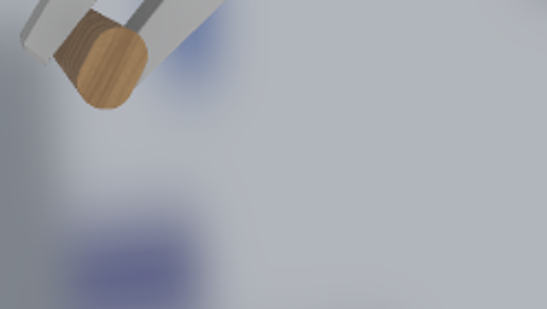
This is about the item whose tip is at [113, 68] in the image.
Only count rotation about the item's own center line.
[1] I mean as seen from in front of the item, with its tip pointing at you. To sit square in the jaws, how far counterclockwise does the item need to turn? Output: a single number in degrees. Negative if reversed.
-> -11
